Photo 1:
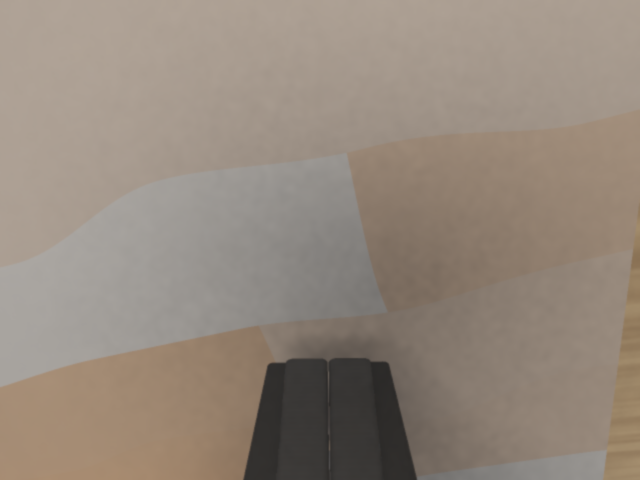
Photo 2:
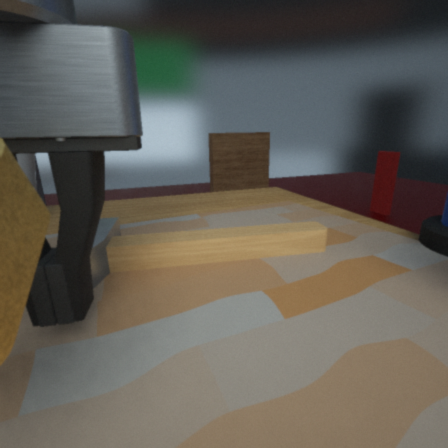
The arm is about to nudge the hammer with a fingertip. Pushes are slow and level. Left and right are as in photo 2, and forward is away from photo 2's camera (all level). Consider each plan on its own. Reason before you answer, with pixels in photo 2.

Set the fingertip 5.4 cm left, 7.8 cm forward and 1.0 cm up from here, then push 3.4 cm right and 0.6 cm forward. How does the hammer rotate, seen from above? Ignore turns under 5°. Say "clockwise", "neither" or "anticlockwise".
Center of mass: [107, 249]
Path: [48, 242] to [94, 239]
Looking along the push, its line passes 0.1 cm right of the center of mass.
That leaves almost no lever to turn it.
Answer: neither

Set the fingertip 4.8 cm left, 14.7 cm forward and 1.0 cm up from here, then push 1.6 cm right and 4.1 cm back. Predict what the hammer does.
Center of mass: [107, 249]
Path: [94, 217] to [91, 230]
Looking along the push, its line passes 1.2 cm right of the center of mass.
Pushing on the right turns it counterclockwise.
Answer: It slides, and turns counterclockwise by about 5° (seen from above).

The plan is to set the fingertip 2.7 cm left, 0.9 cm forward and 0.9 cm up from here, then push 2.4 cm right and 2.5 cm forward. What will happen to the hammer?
Center of mass: [107, 249]
Path: [24, 288] to [87, 267]
Looking along the push, its line passes 4.3 cm right of the center of mass.
Pushing on the right turns it counterclockwise.
Answer: It slides, and turns counterclockwise by about 20° (seen from above).

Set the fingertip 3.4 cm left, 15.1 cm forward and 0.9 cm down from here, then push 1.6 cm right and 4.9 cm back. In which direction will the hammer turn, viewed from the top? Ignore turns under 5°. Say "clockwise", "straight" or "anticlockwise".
Center of mass: [107, 249]
Path: [111, 234] to [108, 252]
Looking along the push, its line passes 0.2 cm right of the center of mass.
That leaves almost no lever to turn it.
Answer: straight

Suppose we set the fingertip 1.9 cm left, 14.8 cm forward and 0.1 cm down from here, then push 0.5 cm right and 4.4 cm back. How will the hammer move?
Center of mass: [107, 249]
Path: [124, 227] to [113, 242]
The line of the push goes through the center of mass.
That leaves almost no lever to turn it.
Answer: It slides along with almost no turn.

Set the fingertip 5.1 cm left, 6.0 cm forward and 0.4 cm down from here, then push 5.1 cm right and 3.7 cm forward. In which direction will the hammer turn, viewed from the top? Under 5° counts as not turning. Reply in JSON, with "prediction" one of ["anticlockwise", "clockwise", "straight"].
Center of mass: [107, 249]
Path: [42, 269] to [127, 248]
Looking along the push, its line passes 0.1 cm left of the center of mass.
That leaves almost no lever to turn it.
Answer: {"prediction": "straight"}
